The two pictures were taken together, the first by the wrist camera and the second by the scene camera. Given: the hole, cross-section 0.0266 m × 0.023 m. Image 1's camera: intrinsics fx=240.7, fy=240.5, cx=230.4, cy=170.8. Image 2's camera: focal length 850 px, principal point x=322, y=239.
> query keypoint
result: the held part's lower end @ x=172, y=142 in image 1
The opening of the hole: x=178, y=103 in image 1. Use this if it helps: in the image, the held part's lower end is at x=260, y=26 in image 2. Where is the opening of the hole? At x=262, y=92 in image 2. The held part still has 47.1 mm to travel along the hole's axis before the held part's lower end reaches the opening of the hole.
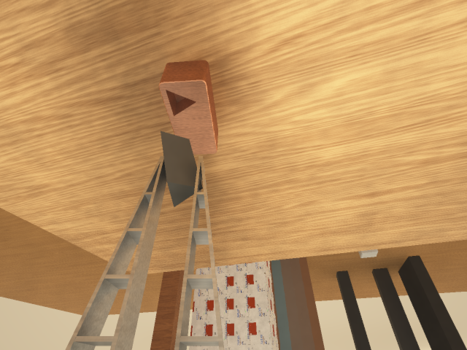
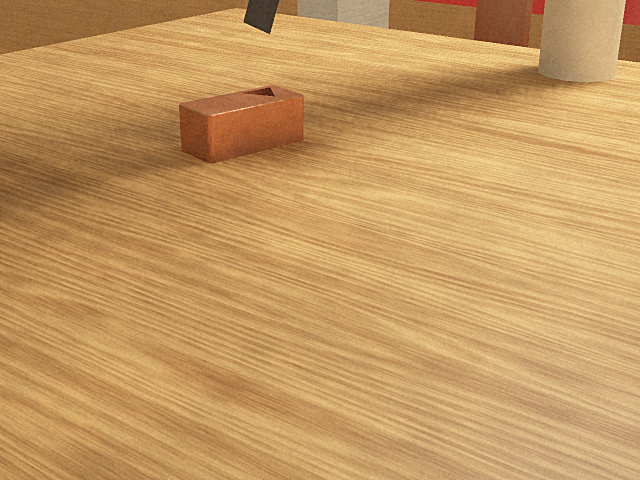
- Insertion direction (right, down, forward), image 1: [0.00, -0.77, 0.64]
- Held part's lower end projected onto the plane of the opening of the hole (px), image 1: x=180, y=104
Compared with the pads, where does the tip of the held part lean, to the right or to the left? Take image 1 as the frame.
Left
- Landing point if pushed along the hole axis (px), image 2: x=262, y=92
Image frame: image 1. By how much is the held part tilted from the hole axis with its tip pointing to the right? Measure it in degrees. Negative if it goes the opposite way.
-12
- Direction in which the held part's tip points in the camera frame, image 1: [-0.28, -0.64, 0.72]
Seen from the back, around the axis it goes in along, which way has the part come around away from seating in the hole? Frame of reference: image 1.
Clockwise
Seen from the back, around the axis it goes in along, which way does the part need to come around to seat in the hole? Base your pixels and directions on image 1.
Counterclockwise
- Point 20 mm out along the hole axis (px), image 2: x=261, y=64
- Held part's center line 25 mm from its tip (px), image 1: x=176, y=162
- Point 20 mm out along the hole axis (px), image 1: x=175, y=117
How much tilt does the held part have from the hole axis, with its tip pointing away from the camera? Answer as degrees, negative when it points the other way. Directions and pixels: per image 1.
+13
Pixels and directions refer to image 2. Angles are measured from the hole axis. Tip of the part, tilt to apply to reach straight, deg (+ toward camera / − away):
9°
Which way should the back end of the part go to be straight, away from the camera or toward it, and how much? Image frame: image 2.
Away from the camera, 9 degrees.
